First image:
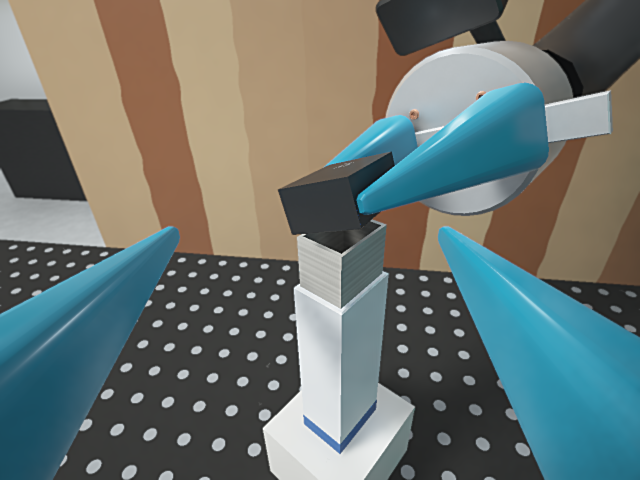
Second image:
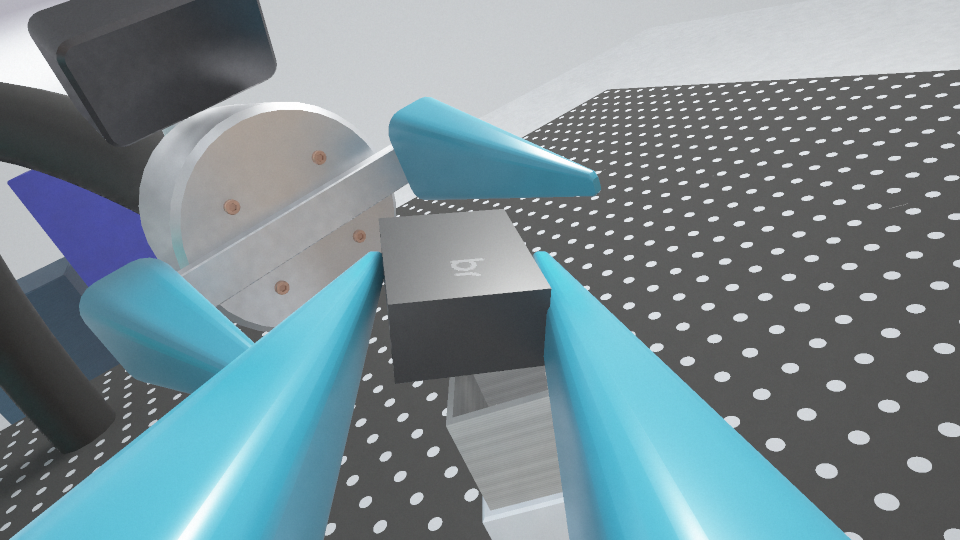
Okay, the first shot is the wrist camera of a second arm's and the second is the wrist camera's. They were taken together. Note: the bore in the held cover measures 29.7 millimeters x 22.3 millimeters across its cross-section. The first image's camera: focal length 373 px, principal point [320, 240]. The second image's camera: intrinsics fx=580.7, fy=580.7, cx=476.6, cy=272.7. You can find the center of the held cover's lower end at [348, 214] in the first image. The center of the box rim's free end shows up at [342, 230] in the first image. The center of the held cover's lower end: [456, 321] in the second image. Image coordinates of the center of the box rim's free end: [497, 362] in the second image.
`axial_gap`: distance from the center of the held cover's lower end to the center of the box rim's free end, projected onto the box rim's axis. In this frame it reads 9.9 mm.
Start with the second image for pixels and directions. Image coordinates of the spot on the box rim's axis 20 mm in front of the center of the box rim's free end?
[460, 278]

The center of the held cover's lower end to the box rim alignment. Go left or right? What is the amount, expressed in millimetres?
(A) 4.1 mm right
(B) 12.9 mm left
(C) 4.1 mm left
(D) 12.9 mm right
A

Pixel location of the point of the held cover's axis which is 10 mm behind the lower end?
[455, 277]

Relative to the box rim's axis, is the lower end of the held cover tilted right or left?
Left

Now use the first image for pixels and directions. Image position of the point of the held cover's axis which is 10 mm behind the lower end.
[341, 186]

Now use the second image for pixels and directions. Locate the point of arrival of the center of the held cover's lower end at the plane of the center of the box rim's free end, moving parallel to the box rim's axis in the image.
[474, 360]

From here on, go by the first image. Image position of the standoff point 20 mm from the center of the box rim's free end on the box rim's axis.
[343, 180]

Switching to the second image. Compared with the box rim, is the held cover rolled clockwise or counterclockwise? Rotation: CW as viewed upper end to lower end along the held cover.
Counterclockwise

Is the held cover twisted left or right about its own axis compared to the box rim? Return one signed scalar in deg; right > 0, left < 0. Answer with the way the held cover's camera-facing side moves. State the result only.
11

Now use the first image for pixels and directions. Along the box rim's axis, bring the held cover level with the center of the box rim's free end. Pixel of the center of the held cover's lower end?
[348, 238]

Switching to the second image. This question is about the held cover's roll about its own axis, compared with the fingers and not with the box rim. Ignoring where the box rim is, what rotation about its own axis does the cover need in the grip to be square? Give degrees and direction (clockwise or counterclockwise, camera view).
11° clockwise

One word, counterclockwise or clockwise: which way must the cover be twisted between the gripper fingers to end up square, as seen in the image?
clockwise

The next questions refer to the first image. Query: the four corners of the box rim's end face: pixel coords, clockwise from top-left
[297, 237], [343, 209], [386, 224], [341, 257]

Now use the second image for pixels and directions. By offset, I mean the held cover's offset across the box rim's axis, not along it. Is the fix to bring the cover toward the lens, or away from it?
Toward the lens, 4.2 mm.

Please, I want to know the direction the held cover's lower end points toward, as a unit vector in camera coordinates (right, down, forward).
[0.00, 0.87, 0.49]

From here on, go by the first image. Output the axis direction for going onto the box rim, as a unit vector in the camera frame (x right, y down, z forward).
[0.02, 0.84, 0.54]

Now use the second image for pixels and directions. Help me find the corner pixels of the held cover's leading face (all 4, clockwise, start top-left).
[384, 285], [502, 274], [545, 366], [395, 385]

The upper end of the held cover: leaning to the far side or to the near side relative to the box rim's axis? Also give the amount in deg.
7 degrees to the near side

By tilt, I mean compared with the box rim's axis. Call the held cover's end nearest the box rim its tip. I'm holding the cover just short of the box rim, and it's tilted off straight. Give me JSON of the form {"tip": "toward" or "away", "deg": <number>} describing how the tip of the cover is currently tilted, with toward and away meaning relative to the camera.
{"tip": "away", "deg": 7}

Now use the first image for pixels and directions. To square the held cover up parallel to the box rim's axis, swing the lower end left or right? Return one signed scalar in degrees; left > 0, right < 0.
15

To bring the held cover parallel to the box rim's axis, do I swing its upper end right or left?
Right

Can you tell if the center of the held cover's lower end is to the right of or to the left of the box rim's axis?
Right

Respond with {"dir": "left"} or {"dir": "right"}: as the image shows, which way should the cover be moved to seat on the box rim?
{"dir": "left"}
